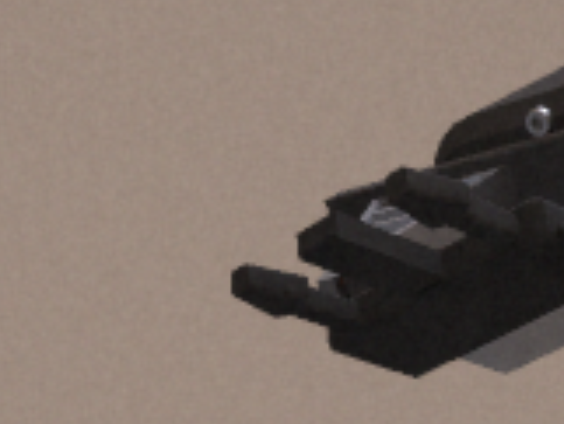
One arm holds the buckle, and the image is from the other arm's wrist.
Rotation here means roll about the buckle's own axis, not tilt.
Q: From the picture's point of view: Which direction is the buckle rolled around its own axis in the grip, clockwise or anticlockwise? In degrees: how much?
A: 15° anticlockwise
